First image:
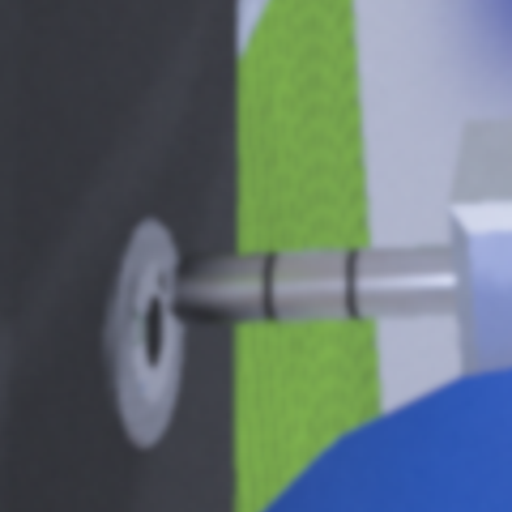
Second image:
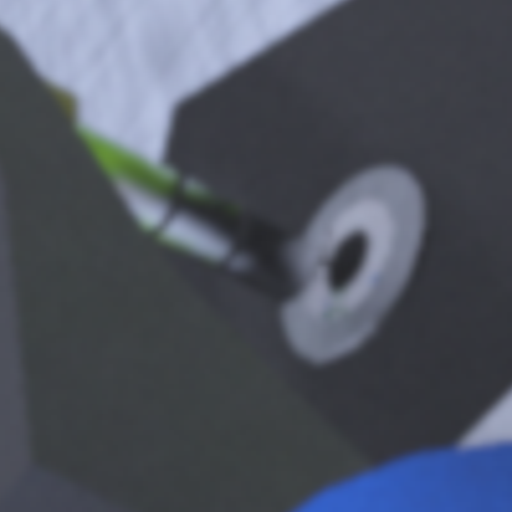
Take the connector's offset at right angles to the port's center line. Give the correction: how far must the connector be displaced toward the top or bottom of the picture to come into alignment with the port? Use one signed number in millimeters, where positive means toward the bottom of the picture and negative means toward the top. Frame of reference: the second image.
-3.6 mm

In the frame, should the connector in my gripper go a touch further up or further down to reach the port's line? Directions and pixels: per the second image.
up

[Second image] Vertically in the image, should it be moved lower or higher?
Higher

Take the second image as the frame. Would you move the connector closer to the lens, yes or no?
Yes

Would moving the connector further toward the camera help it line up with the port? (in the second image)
Yes

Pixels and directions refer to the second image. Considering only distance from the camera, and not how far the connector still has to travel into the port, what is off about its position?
It is too far from the camera
